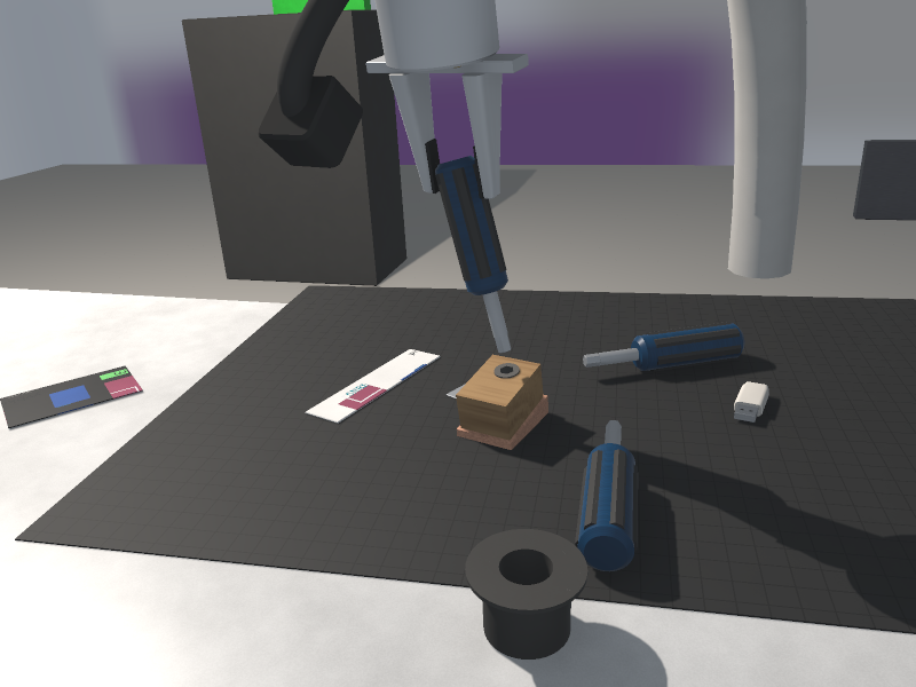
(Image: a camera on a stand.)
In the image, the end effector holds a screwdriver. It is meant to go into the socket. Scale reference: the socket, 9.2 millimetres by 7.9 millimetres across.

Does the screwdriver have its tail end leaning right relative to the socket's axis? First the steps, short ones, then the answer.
Tip at (505, 351)
50 mm back along its center line: (484, 271)
If it were straight, that would be at (496, 276)
The difference has a component of 11.9 px left
At about 1.74 px/mm, that's 11.9 / 1.74 = 6.8 mm
Its tail end leans asin(6.8 / 50) = 8° that way, so its tip points right
Answer: No

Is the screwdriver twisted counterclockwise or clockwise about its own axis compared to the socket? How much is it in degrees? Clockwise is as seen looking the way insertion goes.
Unclear from this view: somewhere between 15 degrees clockwise and 19 degrees counterclockwise. A closer look or another angle would help.

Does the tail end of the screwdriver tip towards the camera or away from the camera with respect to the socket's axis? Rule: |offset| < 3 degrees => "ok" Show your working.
If it were straight, the screwdriver would be seen about 58° from end-on
It's seen about 75° from end-on
Its tail end leans 75 - 58 = 17° away from the camera, so its tip points towards the camera
Answer: Away

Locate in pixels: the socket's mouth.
(506, 369)

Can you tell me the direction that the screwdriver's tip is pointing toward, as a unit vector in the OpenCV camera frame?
[0.26, 0.94, 0.23]

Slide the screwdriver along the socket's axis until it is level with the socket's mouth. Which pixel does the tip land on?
(507, 370)
